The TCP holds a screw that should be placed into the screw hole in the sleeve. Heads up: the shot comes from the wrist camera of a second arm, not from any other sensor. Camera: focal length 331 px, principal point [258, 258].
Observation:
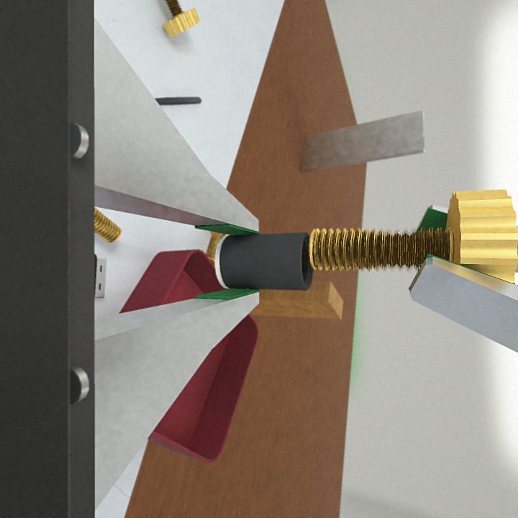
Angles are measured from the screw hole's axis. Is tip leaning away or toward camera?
away
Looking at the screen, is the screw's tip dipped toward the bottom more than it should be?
No
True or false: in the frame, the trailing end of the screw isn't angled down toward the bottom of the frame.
False
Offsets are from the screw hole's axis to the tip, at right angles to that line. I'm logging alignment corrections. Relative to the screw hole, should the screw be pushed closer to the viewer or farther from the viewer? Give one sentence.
It should be pushed farther from the viewer.
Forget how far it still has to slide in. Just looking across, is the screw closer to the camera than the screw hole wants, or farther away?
closer
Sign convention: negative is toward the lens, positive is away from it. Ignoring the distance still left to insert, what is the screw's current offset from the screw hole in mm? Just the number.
-3
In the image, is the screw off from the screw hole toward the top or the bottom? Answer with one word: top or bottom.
top
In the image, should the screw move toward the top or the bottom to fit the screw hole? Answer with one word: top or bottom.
bottom
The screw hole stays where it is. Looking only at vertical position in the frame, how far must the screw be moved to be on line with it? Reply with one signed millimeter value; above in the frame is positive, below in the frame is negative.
-5 mm
